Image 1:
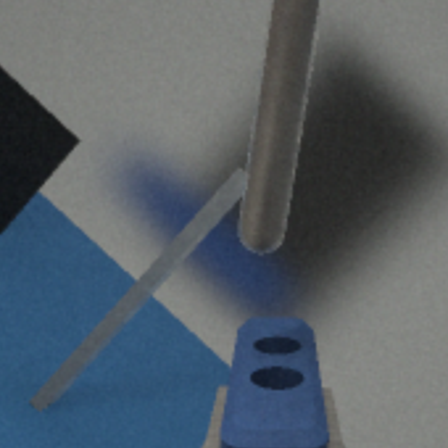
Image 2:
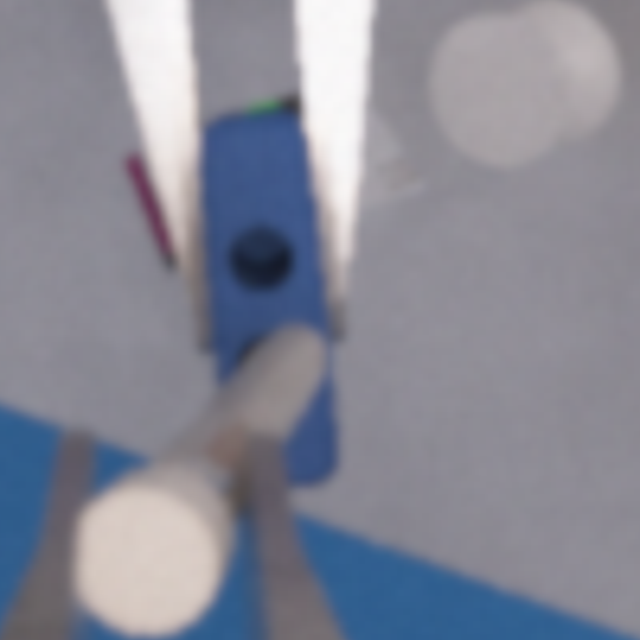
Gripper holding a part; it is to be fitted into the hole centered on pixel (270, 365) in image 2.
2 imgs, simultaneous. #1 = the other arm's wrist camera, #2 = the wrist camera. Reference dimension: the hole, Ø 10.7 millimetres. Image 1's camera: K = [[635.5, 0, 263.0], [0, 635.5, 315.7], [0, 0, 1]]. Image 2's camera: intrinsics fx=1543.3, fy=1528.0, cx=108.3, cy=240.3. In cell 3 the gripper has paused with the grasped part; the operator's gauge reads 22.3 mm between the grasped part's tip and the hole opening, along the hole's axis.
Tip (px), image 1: (258, 252)
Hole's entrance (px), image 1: (277, 345)
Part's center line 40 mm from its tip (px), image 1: (290, 38)
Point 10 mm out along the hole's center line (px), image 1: (277, 302)
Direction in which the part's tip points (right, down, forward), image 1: [-0.15, 0.92, 0.35]
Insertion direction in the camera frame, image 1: [-0.01, 0.94, 0.33]
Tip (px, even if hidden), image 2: (298, 353)
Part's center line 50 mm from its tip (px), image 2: (245, 424)
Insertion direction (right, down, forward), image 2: [0.09, -0.10, 0.99]
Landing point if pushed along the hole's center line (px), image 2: (294, 328)
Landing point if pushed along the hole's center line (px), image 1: (257, 354)
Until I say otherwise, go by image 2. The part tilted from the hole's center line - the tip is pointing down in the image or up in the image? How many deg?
Down, 1 degree
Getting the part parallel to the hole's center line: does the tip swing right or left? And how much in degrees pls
Left, 8 degrees
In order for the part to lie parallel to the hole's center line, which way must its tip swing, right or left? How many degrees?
Left, 8 degrees
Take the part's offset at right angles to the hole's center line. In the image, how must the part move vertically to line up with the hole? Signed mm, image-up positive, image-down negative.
-6.0 mm
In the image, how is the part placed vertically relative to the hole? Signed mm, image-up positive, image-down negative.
+6.0 mm
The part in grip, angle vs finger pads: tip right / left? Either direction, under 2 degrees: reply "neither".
Right
